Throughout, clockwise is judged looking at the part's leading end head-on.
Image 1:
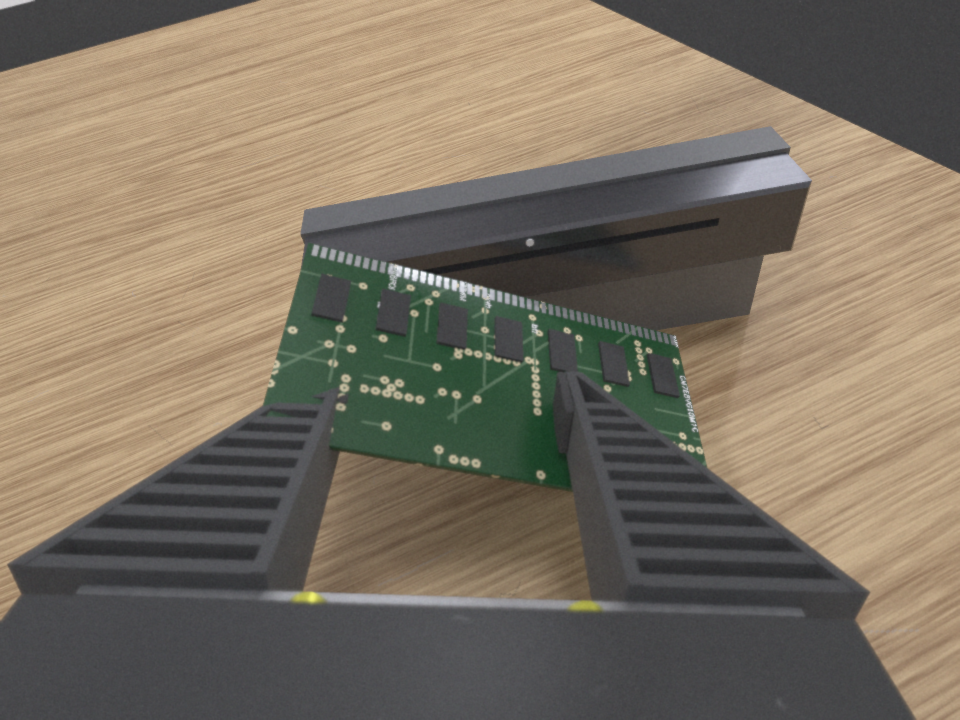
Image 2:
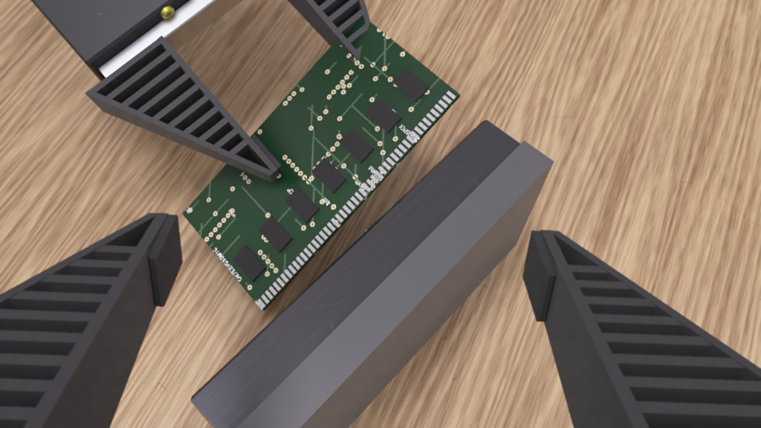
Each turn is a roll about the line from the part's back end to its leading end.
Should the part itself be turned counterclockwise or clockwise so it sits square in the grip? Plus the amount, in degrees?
clockwise, 16 degrees
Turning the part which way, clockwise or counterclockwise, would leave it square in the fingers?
clockwise
